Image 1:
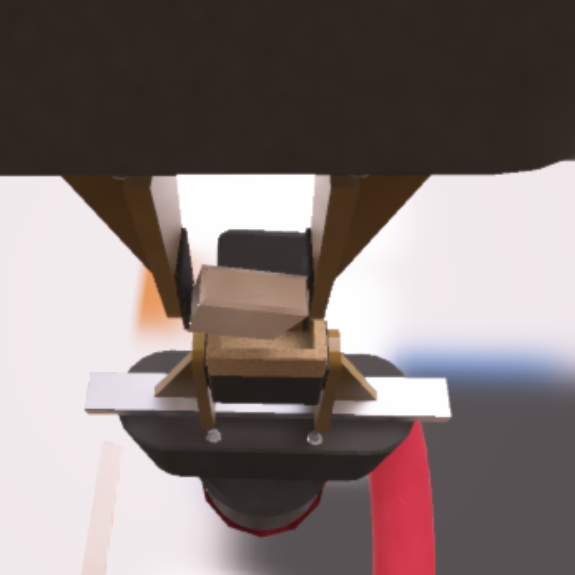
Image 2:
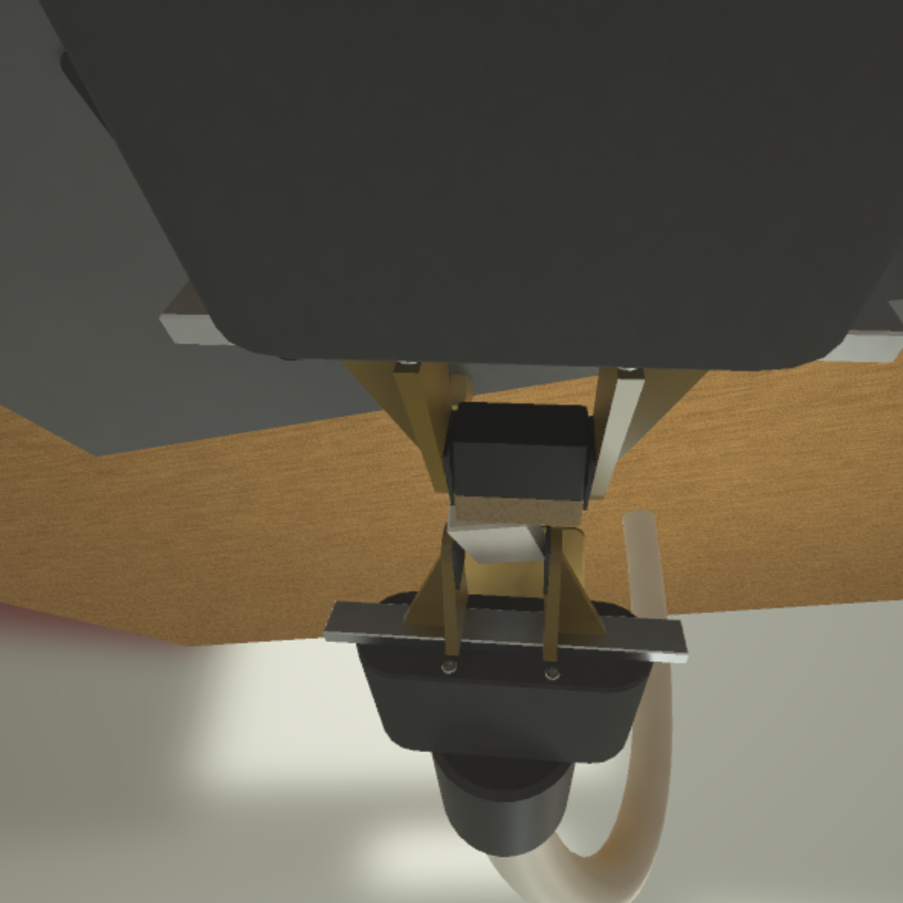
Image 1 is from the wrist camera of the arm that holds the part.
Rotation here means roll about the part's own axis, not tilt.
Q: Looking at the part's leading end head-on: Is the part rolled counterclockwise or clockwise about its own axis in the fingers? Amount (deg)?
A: counterclockwise, 3 degrees

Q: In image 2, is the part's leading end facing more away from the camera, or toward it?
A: toward

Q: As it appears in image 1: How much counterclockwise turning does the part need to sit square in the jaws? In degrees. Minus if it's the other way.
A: 3

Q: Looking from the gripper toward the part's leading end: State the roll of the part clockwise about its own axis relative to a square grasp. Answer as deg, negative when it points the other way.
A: 3
